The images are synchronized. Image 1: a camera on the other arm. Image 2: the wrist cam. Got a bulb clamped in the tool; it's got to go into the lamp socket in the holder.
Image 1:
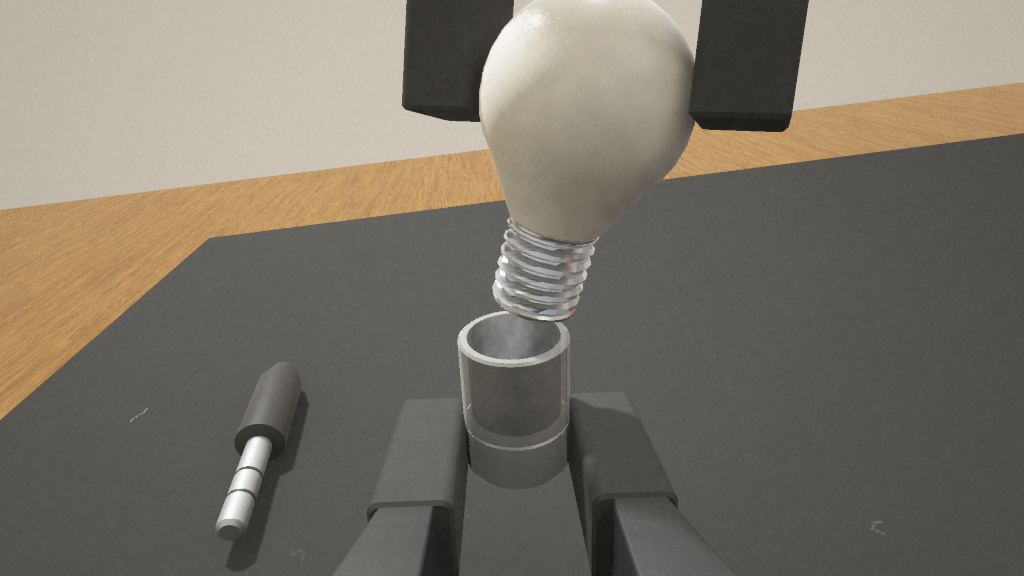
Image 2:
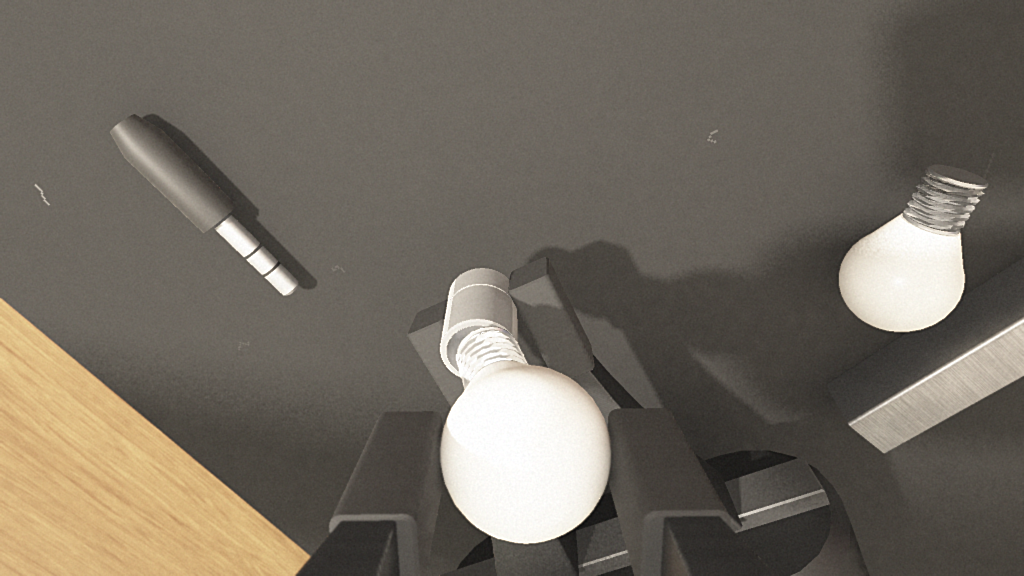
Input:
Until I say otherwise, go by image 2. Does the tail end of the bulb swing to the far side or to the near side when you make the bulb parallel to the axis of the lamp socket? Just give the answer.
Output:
Far side
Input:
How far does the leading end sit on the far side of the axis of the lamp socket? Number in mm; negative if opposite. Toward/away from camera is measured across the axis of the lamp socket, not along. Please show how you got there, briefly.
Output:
Image 2: leading end at x=486, y=352, lamp socket at x=478, y=352
Image 1: leading end at x=533, y=301, lamp socket at x=513, y=334
Let g be the gap along the axis, d the offset away from image 2's camera, and s the offset to the right in image 2
s ≈ 1.7 mm
In image 2 it looks -0.2 mm out along the axis: 0.61 g + 0.79 d - 0.01 s = -0.2
In image 1 it looks 5.1 mm out along the axis: 0.87 g - 0.42 d - 0.24 s = 5.1
Solving: g = 4.5 mm, d = -3.7 mm
=> -3.7
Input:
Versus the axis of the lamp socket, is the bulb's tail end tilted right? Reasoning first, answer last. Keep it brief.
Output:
Leading end at x=486, y=352
30 mm back along its center line: x=523, y=445
If it were straight, that would be at x=481, y=457
The difference has a component of 41.4 px right
At about 5.74 px/mm, that's 41.4 / 5.74 = 7.2 mm
Its tail end leans asin(7.2 / 30) = 14° that way, so its leading end points left
=> Yes
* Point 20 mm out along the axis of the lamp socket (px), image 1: x=508, y=213
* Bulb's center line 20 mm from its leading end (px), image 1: x=565, y=182
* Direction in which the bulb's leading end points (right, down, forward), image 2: [-0.25, -0.44, 0.86]
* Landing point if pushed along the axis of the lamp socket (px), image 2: x=487, y=339
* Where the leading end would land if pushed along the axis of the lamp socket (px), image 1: x=533, y=326
